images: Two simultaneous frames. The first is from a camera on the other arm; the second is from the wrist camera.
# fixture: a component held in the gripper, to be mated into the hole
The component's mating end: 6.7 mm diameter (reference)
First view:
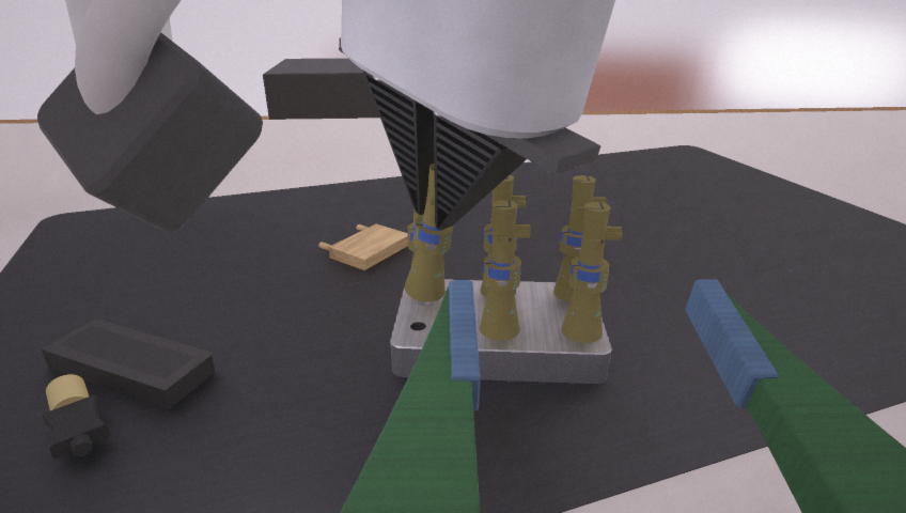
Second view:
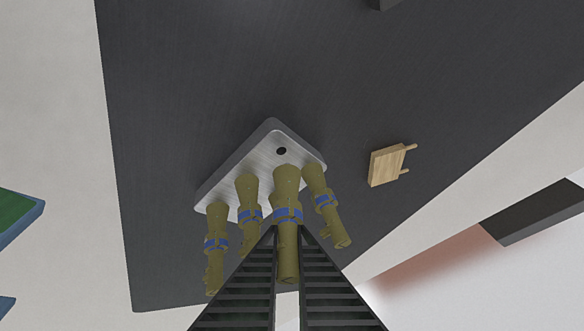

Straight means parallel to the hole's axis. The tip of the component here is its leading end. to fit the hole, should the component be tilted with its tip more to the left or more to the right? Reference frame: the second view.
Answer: left
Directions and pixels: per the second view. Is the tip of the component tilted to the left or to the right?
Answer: The tip is tilted to the right.
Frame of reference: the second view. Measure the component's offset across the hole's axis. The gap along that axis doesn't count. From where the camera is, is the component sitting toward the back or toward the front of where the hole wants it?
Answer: back
